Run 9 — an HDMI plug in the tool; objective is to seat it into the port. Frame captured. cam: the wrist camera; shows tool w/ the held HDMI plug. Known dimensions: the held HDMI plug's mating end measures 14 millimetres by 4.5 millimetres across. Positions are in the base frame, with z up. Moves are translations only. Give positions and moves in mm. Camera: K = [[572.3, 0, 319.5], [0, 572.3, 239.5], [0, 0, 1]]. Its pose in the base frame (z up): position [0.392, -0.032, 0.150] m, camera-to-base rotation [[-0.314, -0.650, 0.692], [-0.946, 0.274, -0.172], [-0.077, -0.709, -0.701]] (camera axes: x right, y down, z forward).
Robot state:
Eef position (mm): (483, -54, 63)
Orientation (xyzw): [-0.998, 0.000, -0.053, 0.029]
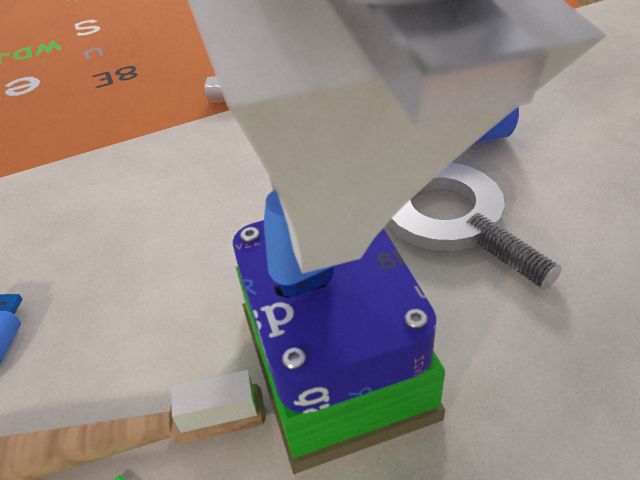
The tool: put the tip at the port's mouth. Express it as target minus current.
(1, 1, -2)
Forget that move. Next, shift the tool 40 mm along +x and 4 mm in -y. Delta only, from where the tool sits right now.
(40, -4, 0)
